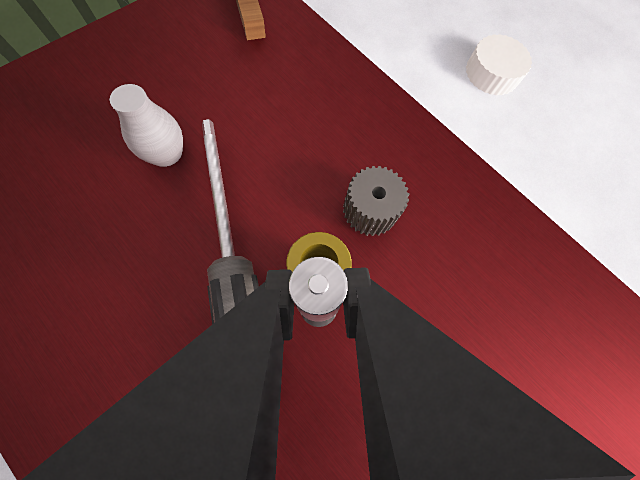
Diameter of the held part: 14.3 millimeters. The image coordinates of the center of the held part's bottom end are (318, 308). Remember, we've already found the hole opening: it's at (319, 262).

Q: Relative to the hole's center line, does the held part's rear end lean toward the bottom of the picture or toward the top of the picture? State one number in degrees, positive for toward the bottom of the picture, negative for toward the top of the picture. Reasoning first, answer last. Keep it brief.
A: Tip at (318, 308)
50 mm back along its center line: (318, 284)
If it were straight, that would be at (330, 282)
The difference has a component of 2.5 px toward the bottom of the picture
At about 4.08 px/mm, that's 2.5 / 4.08 = 0.6 mm
Its rear end leans asin(0.6 / 50) = 1° that way, so its tip points toward the top of the picture
Answer: 1
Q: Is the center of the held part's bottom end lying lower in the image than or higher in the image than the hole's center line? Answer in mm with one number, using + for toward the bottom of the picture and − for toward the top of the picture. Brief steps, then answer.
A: Tip at (318, 308), hole at (319, 262)
Gap along the axis ≈ 0.5 mm
Pushed straight in, it lands at (318, 308)
Its miss has a component of 46.0 px toward the bottom of the picture
Scale that way ≈ 2.46 px/mm
Offset = 46.0 / 2.46 = 18.7 mm
Answer: 18.7
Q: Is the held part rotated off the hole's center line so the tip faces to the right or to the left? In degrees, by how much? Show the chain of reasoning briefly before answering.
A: Tip at (318, 308)
50 mm back along its center line: (318, 284)
If it were straight, that would be at (330, 282)
The difference has a component of 11.8 px to the left
At about 4.13 px/mm, that's 11.8 / 4.13 = 2.9 mm
Its rear end leans asin(2.9 / 50) = 3° that way, so its tip points to the right
Answer: Right, 3 deg
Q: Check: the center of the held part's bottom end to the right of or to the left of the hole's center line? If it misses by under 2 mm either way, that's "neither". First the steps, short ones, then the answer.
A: Tip at (318, 308), hole at (319, 262)
Gap along the axis ≈ 0.5 mm
Pushed straight in, it lands at (318, 308)
Its miss has a component of 0.3 px to the left
Scale that way ≈ 2.49 px/mm
Offset = 0.3 / 2.49 = 0.1 mm
Answer: neither
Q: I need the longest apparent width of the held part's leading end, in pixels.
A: 37 px
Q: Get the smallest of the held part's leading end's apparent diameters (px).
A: 36 px
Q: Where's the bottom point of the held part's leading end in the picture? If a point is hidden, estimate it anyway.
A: (318, 326)
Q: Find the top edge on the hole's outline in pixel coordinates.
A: (319, 244)
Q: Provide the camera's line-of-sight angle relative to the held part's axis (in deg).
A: 6 deg
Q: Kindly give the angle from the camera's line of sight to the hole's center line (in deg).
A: 15 deg
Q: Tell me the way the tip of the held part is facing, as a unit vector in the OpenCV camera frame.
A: [-0.02, 0.29, 0.96]
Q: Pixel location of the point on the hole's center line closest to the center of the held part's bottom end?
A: (319, 262)
